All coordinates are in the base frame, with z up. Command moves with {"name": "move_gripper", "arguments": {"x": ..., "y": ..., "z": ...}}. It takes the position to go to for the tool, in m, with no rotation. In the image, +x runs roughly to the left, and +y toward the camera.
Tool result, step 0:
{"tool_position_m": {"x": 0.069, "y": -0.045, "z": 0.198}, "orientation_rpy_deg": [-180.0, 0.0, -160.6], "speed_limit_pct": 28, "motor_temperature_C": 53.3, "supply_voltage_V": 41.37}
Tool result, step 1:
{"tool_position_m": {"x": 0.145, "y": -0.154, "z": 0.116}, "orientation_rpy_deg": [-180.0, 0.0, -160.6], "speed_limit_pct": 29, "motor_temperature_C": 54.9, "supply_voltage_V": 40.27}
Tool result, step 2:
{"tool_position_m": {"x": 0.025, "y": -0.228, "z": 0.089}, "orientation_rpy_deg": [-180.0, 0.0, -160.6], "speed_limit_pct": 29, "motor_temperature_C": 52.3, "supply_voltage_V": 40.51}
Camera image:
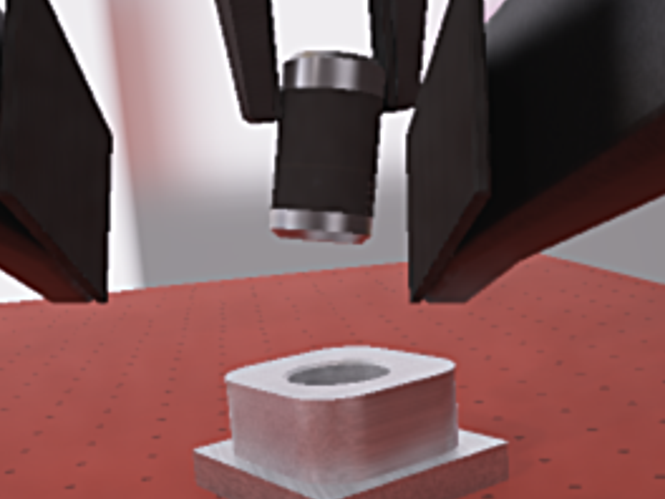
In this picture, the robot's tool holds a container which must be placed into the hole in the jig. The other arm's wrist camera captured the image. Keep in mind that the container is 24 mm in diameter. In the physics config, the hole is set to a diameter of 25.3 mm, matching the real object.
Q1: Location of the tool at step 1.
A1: {"x": 0.145, "y": -0.154, "z": 0.116}
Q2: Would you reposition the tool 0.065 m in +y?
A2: {"name": "move_gripper", "arguments": {"x": 0.025, "y": -0.163, "z": 0.089}}
